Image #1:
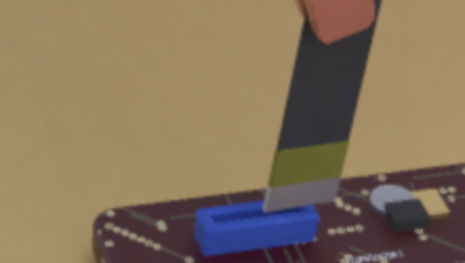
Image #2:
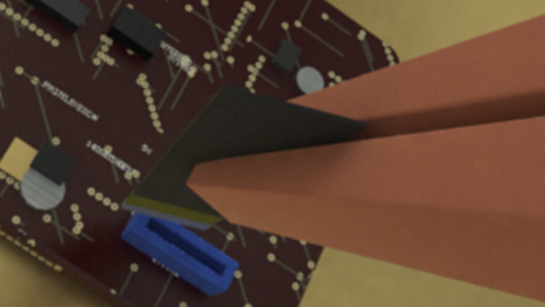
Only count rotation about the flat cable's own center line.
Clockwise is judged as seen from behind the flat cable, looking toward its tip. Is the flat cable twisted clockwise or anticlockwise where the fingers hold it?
Anticlockwise
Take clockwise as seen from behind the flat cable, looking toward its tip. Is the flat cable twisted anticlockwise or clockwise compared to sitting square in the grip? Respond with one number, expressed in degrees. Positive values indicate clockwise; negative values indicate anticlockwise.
-16
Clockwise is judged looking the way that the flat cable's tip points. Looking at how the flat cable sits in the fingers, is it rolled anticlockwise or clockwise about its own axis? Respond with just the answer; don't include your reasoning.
Anticlockwise
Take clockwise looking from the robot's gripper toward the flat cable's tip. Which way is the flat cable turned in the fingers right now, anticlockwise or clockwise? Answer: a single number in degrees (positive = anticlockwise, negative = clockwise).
16
